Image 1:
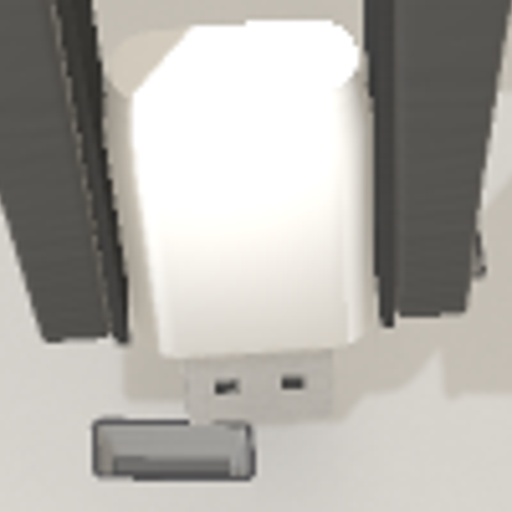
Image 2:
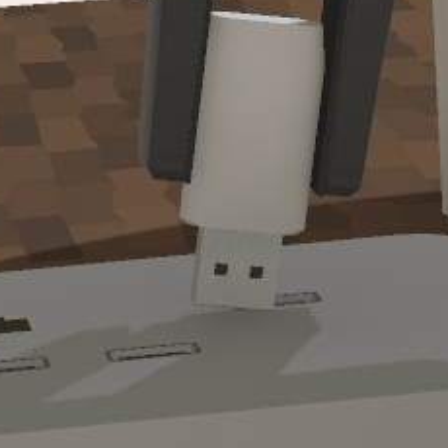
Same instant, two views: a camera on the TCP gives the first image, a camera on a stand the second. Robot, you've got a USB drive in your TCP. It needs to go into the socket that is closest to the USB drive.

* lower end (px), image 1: [261, 398]
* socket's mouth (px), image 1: [173, 449]
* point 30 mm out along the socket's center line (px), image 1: [218, 226]
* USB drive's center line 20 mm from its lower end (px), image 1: [249, 258]
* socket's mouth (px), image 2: [275, 300]
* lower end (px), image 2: [231, 304]
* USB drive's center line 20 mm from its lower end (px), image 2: [247, 173]
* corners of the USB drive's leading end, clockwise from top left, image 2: [189, 297], [268, 304], [273, 311], [194, 305]
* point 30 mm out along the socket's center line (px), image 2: [264, 105]
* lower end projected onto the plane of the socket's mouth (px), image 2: [232, 312]
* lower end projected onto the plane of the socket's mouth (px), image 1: [259, 406]

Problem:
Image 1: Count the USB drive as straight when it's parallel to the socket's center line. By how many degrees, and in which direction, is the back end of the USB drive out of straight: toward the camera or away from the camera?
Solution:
3°, toward the camera

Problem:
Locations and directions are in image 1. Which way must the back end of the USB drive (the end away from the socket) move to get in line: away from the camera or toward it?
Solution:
Away from the camera

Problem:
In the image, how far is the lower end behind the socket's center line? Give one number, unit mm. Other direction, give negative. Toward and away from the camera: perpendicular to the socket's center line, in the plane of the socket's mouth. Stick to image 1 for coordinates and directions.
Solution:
6.0

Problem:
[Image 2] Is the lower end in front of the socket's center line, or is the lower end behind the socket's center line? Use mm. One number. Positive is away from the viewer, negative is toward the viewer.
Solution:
-5.5

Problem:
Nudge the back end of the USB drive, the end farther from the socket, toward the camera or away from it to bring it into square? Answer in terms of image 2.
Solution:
Toward the camera
